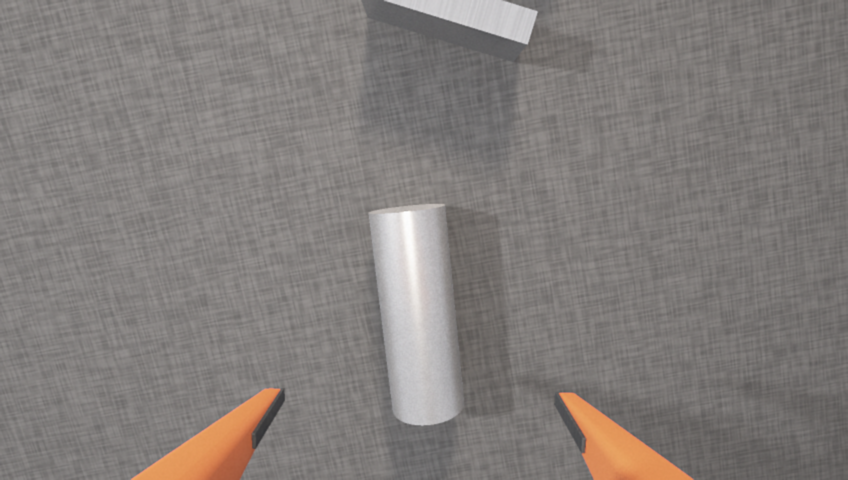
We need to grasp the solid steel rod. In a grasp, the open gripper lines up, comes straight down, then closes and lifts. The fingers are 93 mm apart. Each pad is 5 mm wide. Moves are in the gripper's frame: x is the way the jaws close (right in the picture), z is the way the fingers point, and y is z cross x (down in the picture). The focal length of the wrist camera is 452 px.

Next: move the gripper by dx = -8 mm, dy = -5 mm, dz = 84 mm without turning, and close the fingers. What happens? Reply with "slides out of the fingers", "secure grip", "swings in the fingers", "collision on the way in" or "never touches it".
secure grip
